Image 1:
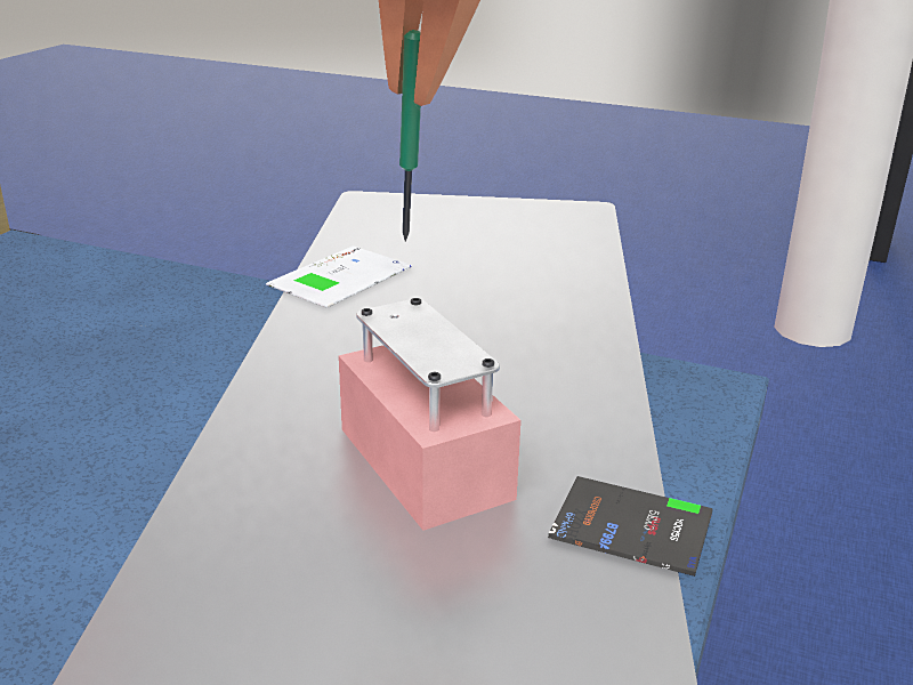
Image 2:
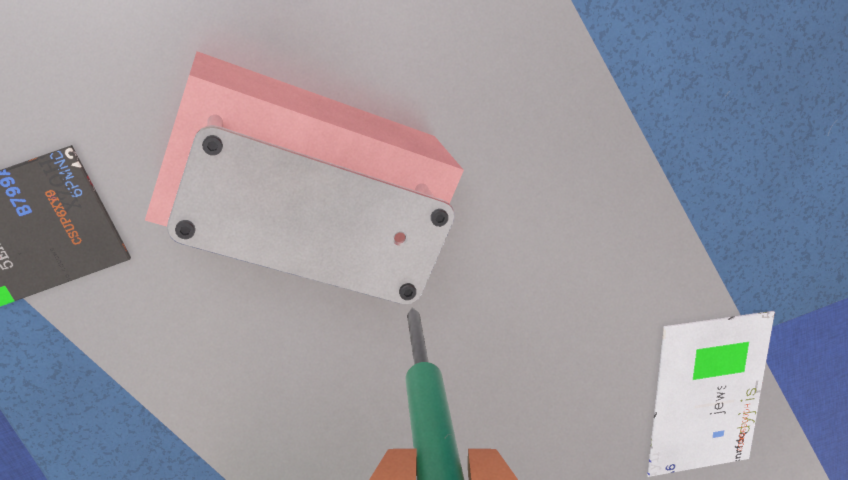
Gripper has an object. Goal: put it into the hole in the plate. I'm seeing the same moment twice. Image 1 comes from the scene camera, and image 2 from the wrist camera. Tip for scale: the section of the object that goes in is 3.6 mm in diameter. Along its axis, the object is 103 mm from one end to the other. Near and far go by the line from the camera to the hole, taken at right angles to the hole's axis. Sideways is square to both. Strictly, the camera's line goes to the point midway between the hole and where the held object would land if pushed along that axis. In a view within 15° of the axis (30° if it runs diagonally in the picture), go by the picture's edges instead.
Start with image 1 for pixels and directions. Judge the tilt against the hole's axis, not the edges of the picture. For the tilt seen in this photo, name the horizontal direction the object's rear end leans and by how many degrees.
Right, 3°
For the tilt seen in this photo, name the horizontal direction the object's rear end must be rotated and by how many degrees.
Left, 3°
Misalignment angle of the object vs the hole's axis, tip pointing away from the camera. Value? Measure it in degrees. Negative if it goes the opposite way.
9
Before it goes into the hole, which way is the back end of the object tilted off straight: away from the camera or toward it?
The back end is tilted 9° toward the camera.
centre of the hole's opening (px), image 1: [394, 316]
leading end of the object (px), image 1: [405, 241]
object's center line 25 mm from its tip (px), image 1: [407, 195]
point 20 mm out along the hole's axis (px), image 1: [393, 280]
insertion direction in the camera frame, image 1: [-0.01, 0.88, 0.47]
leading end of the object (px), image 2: [412, 308]
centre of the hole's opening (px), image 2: [400, 238]
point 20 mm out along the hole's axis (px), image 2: [412, 263]
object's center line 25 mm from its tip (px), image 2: [418, 347]
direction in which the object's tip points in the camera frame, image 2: [-0.08, -0.31, 0.95]
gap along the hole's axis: 41 mm
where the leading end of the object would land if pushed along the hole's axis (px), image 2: [387, 251]
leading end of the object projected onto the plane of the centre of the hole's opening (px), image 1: [406, 316]
